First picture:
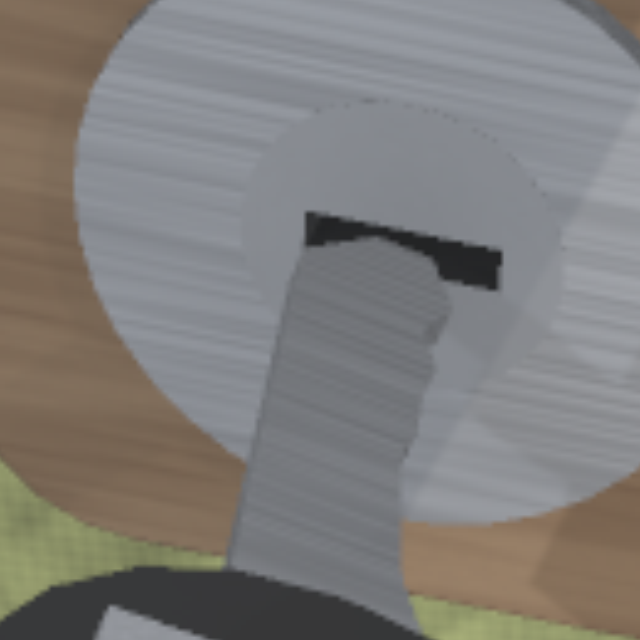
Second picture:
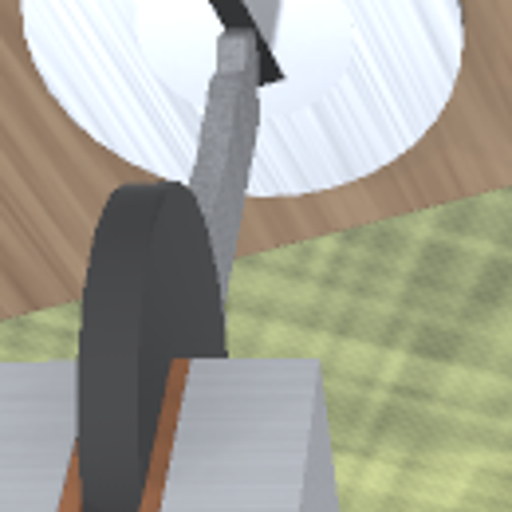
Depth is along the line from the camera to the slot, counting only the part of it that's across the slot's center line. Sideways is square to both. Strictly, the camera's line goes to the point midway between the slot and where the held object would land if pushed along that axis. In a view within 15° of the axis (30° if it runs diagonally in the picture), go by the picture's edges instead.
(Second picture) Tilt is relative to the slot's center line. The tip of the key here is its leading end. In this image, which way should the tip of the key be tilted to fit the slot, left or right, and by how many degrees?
Left, 3 degrees

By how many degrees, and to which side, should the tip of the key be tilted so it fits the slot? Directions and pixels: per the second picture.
3° to the left

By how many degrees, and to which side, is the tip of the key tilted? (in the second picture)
3° to the right

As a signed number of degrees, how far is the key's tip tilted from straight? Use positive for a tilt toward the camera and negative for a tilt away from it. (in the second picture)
-6°

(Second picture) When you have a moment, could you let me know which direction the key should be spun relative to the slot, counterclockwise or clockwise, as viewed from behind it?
Counterclockwise
